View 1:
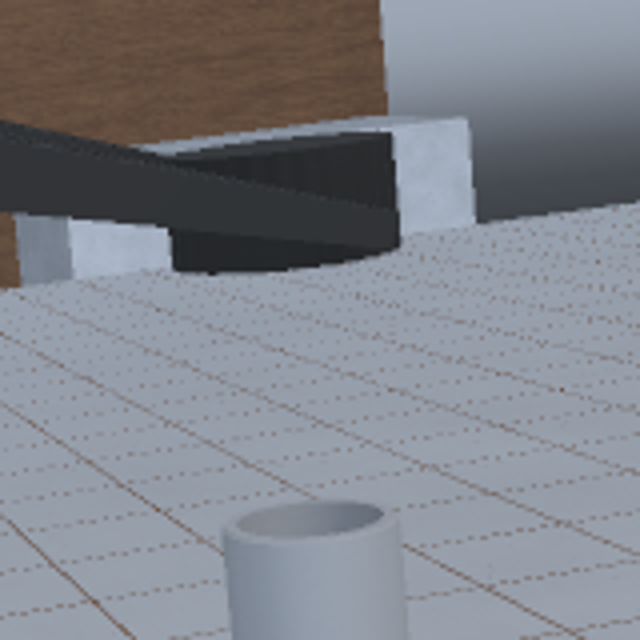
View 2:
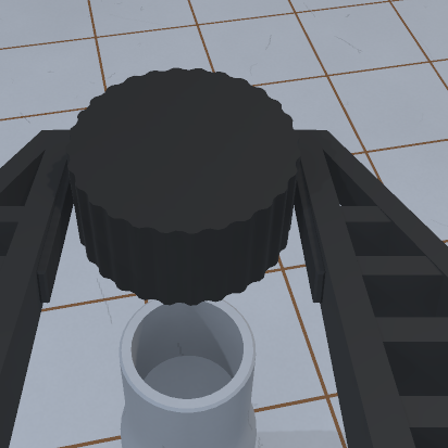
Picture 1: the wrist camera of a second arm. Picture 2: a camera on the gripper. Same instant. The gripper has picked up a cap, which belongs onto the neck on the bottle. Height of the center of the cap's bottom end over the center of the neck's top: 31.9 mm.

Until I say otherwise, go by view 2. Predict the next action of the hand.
It's lined up and straight, so guide it straight on.
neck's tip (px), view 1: [309, 518]
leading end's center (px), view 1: [285, 257]
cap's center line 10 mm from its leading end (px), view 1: [278, 173]
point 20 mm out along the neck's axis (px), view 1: [295, 356]
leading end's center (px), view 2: [184, 215]
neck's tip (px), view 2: [187, 346]
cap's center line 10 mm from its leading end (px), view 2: [183, 161]
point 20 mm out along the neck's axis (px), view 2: [186, 270]
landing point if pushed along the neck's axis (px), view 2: [186, 347]
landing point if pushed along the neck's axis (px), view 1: [308, 518]
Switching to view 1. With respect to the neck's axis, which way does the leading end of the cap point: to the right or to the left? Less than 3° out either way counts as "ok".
ok
